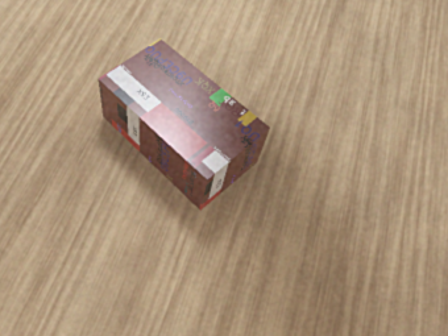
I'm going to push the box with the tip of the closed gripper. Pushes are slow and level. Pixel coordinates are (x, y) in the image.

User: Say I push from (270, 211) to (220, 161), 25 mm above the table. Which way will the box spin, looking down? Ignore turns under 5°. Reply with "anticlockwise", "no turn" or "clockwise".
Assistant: no turn
